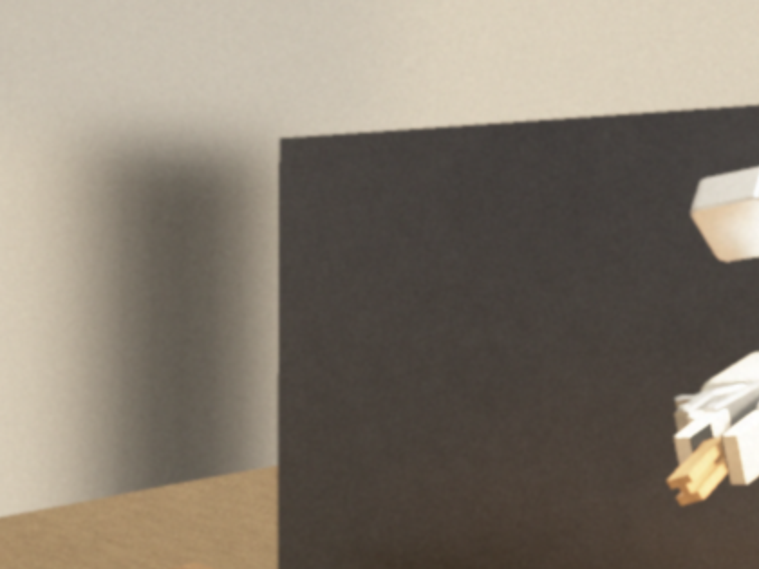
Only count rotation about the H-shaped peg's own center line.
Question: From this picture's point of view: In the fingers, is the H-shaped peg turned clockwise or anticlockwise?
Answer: anticlockwise
